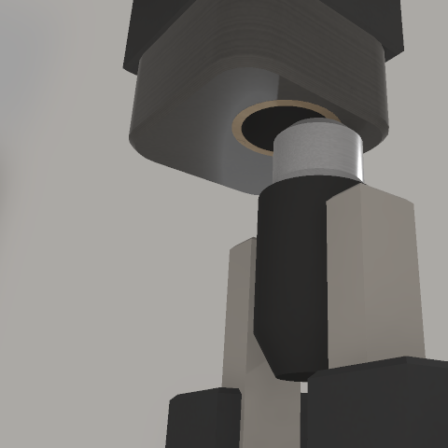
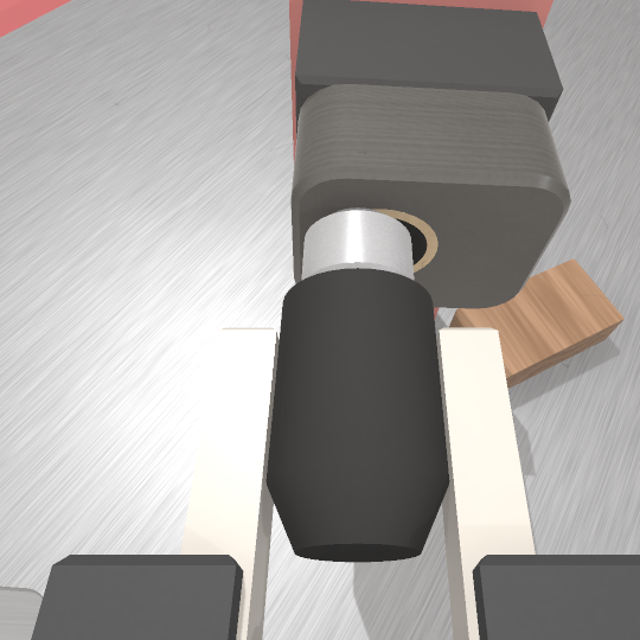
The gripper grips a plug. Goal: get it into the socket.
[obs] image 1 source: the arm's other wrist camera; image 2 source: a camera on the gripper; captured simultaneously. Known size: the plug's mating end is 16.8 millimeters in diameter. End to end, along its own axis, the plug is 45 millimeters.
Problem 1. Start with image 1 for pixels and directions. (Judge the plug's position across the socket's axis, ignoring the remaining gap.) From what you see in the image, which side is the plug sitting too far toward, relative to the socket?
The right
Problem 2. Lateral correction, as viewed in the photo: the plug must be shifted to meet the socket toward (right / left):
Left
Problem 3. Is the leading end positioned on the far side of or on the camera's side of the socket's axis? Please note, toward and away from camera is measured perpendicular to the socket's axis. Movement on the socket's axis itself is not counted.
Far side
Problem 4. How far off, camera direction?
1 mm too far from the camera.
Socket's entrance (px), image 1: [287, 131]
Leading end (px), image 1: [318, 134]
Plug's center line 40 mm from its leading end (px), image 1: [319, 348]
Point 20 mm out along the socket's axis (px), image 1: [285, 230]
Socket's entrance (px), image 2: [375, 247]
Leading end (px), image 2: [357, 230]
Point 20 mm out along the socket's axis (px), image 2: [377, 361]
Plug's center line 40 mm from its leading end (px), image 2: [357, 508]
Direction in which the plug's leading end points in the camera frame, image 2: [0.00, -0.79, 0.62]
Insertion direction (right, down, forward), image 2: [0.00, -0.79, 0.62]
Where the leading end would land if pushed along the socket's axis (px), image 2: [357, 229]
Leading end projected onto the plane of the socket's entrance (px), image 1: [318, 133]
